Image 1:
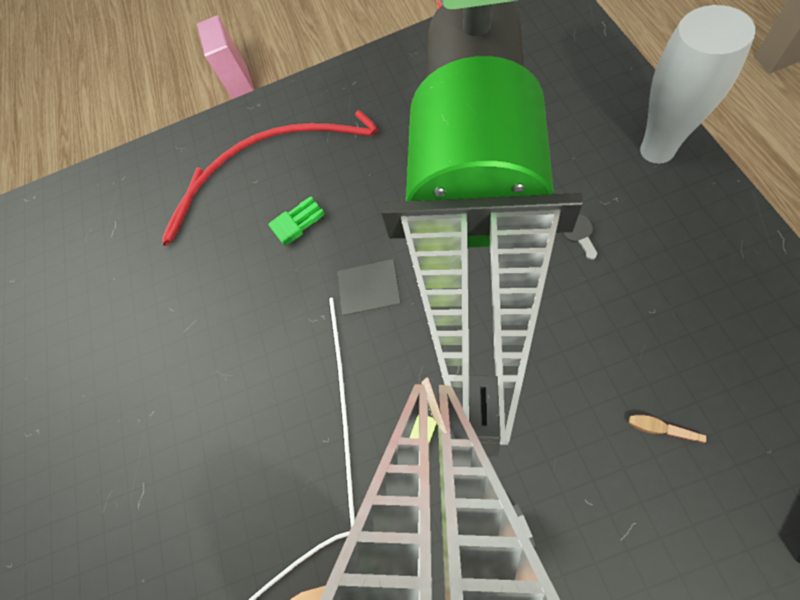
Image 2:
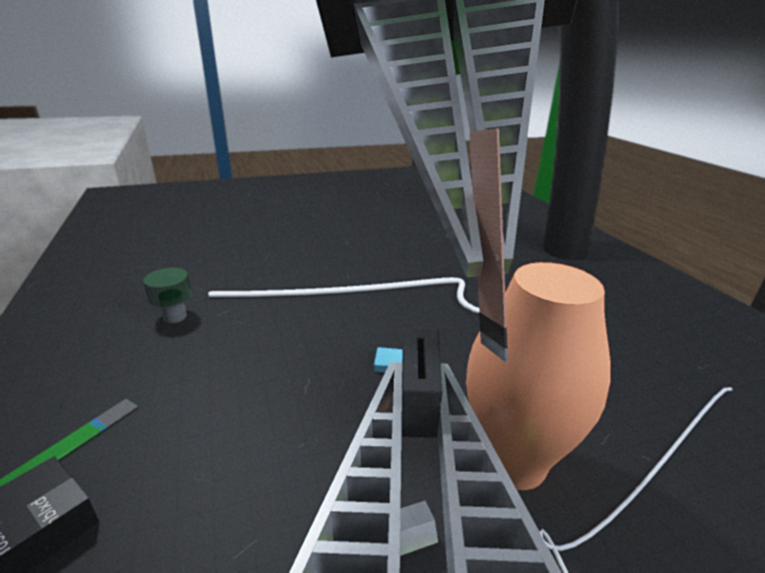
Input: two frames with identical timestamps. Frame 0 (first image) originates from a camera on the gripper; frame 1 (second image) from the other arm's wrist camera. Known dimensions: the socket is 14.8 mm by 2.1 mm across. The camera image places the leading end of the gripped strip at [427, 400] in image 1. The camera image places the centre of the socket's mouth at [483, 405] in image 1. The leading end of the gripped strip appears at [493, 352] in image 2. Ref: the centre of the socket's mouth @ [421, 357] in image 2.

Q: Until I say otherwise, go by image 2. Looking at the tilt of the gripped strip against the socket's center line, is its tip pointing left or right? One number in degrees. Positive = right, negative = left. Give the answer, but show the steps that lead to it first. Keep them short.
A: Tip at [493, 352]
50 mm back along its center line: [485, 170]
If it were straight, that would be at [529, 193]
The difference has a component of 44.1 px left
At about 4.5 px/mm, that's 44.1 / 4.5 = 9.8 mm
Its rear end leans asin(9.8 / 50) = 11° that way, so its tip points right
Final answer: 11
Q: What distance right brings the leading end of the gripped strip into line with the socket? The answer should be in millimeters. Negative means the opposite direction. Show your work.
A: Tip at [493, 352], socket at [421, 357]
Gap along the axis ≈ 3.4 mm
Pushed straight in, it lands at [491, 359]
Its miss has a component of 70.1 px right
Scale that way ≈ 3.55 px/mm
Offset = 70.1 / 3.55 = 19.7 mm
Final answer: -19.7
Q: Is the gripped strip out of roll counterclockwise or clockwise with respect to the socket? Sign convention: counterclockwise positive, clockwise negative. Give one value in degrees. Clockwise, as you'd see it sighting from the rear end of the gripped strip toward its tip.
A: 21
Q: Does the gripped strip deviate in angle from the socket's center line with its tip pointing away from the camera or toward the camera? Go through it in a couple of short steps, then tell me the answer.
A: If it were straight, the gripped strip would be seen about 43° from end-on
It's seen about 63° from end-on
Its rear end leans 63 - 43 = 20° away from the camera, so its tip points toward the camera
Final answer: Toward
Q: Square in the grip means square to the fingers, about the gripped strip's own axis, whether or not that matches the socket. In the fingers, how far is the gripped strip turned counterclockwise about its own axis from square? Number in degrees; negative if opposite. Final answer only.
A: 20
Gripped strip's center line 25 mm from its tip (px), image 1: [430, 402]
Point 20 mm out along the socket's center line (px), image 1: [484, 382]
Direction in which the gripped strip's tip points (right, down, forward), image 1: [0.02, 0.19, 0.98]
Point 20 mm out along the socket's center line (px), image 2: [425, 307]
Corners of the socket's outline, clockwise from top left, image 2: [417, 338], [424, 338], [425, 378], [418, 378]
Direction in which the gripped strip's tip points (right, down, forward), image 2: [0.12, 0.95, 0.30]
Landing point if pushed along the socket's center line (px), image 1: [428, 404]
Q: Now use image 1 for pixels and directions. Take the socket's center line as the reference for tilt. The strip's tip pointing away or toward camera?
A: away
